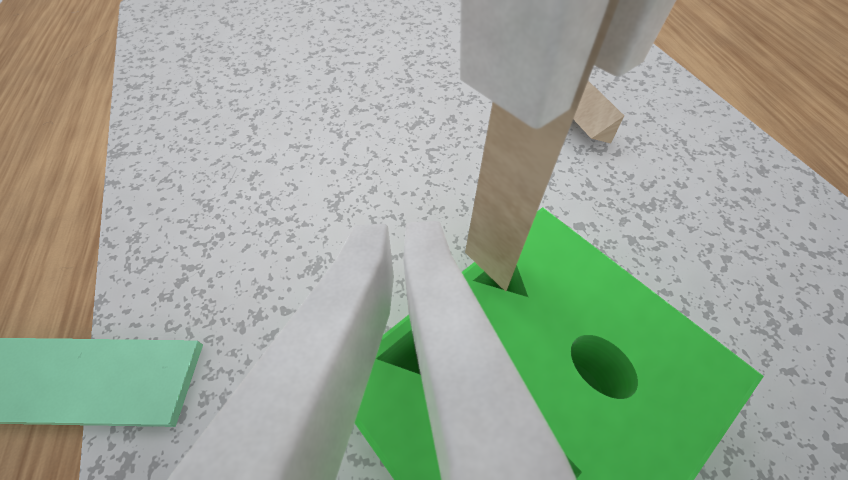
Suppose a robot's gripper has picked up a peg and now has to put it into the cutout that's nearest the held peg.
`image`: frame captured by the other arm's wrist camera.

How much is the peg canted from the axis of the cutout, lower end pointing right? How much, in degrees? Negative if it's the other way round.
-1
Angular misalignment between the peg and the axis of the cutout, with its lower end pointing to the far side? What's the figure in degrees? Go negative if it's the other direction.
-3
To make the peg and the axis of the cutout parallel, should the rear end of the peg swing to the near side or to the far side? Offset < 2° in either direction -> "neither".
Near side
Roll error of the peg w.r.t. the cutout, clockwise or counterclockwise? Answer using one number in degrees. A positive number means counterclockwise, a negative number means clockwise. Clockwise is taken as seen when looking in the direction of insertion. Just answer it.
-31
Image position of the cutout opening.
(503, 275)
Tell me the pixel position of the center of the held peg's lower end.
(496, 262)
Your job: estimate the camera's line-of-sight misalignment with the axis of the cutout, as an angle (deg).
30°
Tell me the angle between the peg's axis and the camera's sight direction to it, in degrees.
34°
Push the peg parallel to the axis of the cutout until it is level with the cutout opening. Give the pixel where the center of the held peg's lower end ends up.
(493, 275)
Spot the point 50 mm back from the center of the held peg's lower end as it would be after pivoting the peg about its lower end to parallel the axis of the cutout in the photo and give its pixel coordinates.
(526, 146)
